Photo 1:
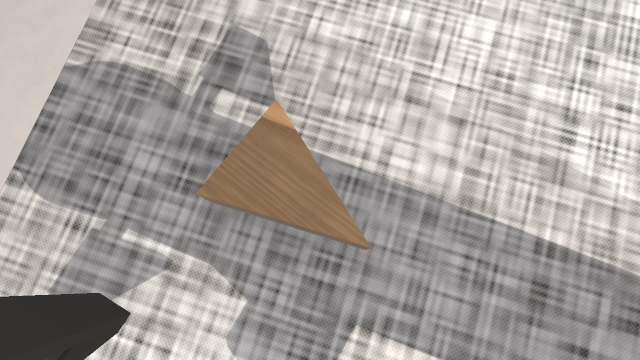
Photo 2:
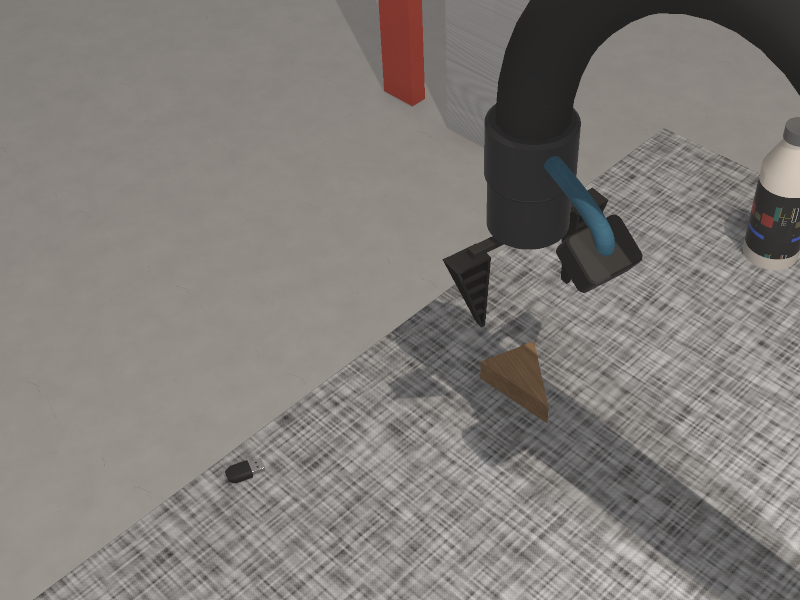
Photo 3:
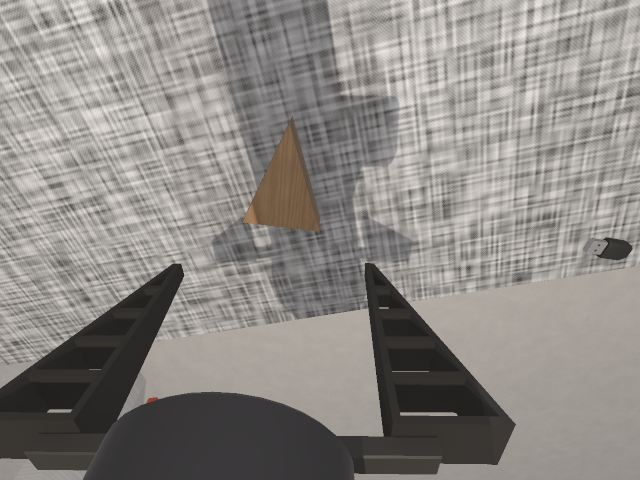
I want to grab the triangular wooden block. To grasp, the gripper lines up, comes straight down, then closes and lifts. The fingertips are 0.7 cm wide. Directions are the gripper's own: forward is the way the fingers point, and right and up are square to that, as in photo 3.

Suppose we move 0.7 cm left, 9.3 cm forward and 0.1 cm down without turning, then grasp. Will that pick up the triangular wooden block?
No

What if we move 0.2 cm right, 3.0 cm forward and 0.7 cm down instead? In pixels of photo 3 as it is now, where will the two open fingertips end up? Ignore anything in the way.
(207, 247) and (363, 246)

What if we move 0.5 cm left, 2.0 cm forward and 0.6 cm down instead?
(188, 256) and (351, 256)

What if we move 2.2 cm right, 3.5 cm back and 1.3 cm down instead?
(214, 344) and (424, 345)

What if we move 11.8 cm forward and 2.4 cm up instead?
(230, 145) and (352, 144)
